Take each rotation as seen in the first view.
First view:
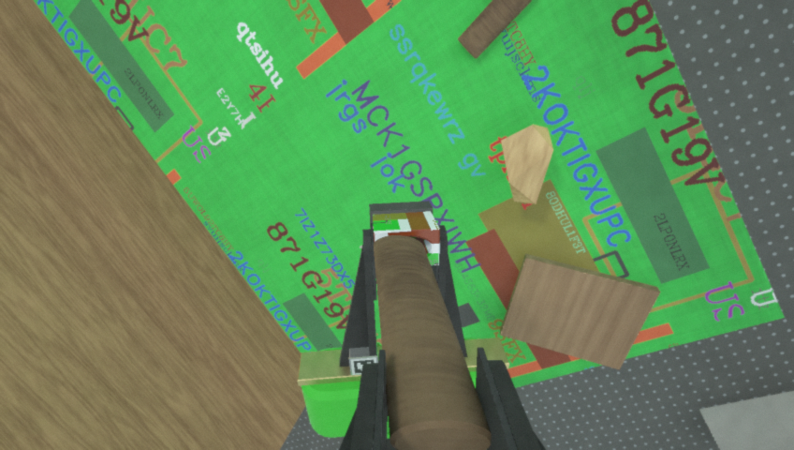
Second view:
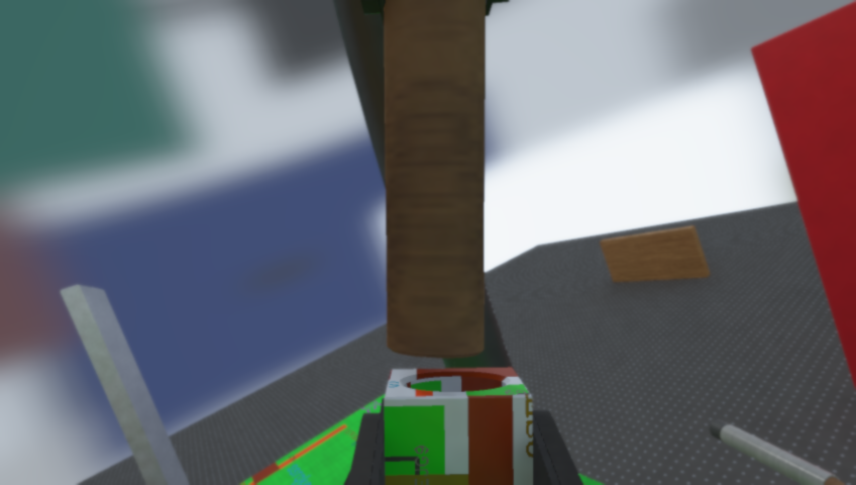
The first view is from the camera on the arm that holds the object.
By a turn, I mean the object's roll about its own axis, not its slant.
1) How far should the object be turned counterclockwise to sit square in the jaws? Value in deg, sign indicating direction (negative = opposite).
10
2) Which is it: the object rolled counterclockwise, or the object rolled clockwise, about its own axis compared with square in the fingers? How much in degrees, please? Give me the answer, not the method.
10° clockwise
